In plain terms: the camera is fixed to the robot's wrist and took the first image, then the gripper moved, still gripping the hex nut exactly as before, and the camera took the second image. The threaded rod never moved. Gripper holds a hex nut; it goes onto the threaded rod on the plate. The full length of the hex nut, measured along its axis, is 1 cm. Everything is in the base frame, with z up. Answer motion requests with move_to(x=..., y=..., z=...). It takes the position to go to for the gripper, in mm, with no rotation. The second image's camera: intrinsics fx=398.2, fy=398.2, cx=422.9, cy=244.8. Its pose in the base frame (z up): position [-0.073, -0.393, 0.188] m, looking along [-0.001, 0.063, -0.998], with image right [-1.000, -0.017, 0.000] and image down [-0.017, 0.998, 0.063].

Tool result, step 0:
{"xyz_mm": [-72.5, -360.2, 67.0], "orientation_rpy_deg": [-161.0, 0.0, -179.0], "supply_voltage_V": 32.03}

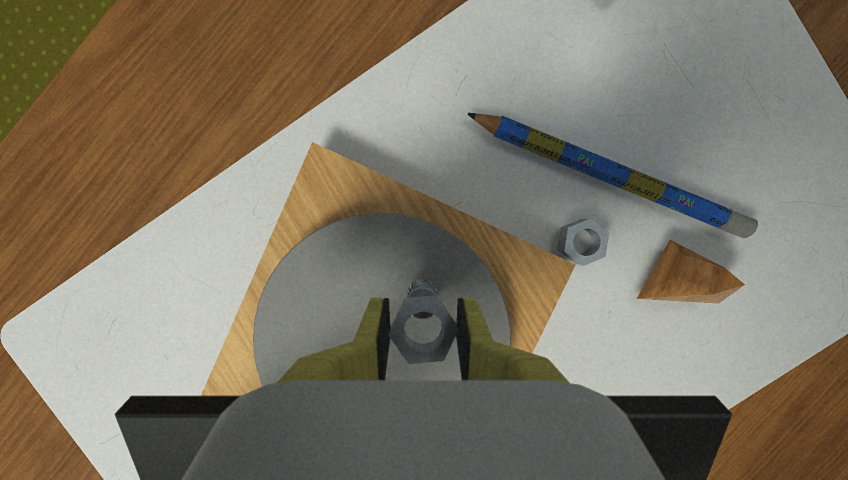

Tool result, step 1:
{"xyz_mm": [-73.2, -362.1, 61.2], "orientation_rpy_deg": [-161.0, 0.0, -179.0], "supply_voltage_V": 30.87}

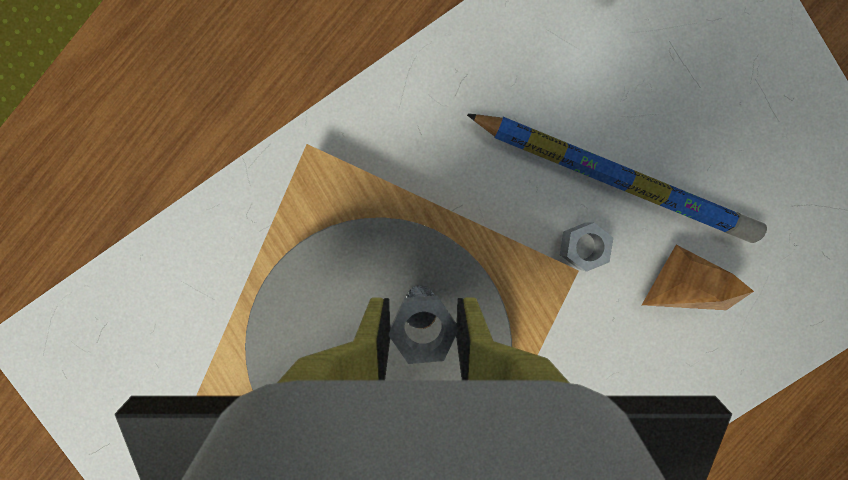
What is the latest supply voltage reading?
30.87 V
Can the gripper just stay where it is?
move_to(x=-73.2, y=-362.1, z=61.2)
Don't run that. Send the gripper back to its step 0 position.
move_to(x=-72.5, y=-360.2, z=67.0)
